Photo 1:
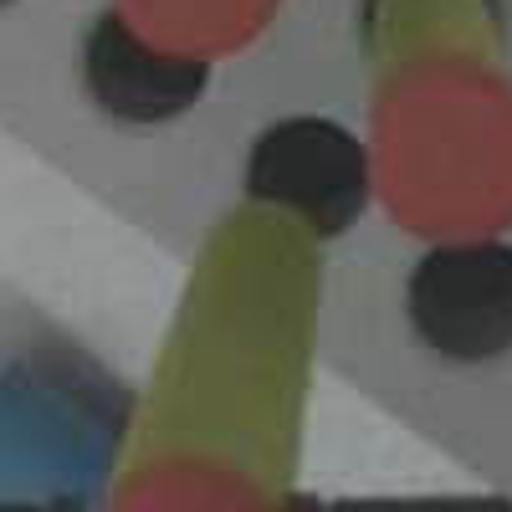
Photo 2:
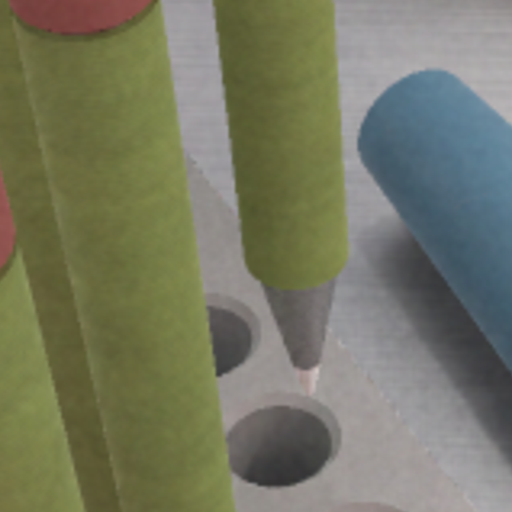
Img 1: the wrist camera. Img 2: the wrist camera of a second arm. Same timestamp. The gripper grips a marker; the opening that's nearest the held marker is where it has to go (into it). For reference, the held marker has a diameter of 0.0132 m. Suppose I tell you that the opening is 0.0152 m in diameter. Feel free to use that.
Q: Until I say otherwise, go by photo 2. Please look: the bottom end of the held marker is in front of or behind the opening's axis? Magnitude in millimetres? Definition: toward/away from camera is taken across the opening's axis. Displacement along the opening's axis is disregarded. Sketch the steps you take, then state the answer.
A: Leading end at (308, 391), opening at (276, 439)
Gap along the axis ≈ 8.2 mm
Pushed straight in, it lands at (312, 431)
Its miss has a component of 3.7 px away from the viewer
Scale that way ≈ 5.36 px/mm
Offset = 3.7 / 5.36 = 0.7 mm
=> Behind, 0.7 mm

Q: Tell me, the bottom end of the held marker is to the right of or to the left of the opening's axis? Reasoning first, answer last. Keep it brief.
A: Leading end at (308, 391), opening at (276, 439)
Gap along the axis ≈ 8.2 mm
Pushed straight in, it lands at (312, 431)
Its miss has a component of 36.2 px to the right
Scale that way ≈ 7.19 px/mm
Offset = 36.2 / 7.19 = 5.0 mm
=> Right

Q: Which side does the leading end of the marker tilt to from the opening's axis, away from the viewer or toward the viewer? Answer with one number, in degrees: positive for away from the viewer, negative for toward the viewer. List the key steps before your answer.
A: If it were straight, the marker would be seen about 43° from end-on
It's seen about 43° from end-on
Its tail end leans 43 - 43 = 0°
=> 0
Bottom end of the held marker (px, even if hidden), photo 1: (271, 218)
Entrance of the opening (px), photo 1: (309, 181)
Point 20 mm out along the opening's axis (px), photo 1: (303, 210)
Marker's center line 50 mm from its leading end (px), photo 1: (249, 309)
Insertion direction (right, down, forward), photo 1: [0.09, -0.09, 0.99]
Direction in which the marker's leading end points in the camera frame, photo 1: [0.09, -0.09, 0.99]
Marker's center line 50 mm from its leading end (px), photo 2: (281, 94)
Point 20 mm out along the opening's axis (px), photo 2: (265, 337)
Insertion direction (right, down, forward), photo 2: [0.05, 0.63, 0.78]
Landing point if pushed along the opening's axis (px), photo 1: (274, 206)

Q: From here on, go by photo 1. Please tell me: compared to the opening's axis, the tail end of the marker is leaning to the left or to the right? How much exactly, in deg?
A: 0°

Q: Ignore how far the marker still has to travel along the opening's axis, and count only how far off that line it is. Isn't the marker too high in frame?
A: No

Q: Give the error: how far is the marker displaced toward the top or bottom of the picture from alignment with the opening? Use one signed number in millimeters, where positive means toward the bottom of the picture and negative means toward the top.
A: +3.1 mm
